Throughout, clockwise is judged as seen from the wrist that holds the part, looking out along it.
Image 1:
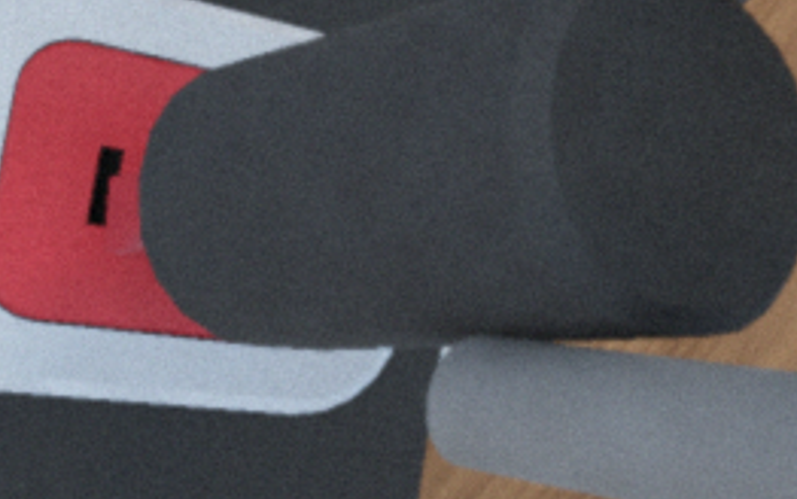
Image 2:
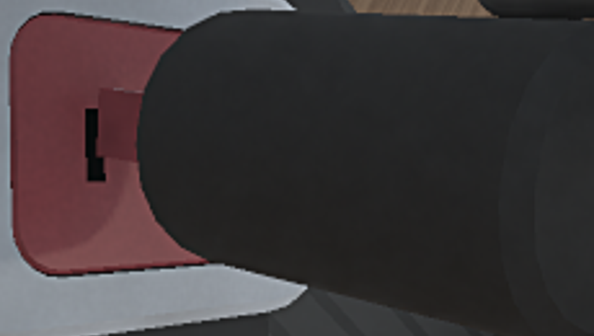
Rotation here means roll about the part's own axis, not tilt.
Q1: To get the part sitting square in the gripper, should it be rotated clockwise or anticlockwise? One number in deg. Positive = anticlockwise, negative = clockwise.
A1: -2
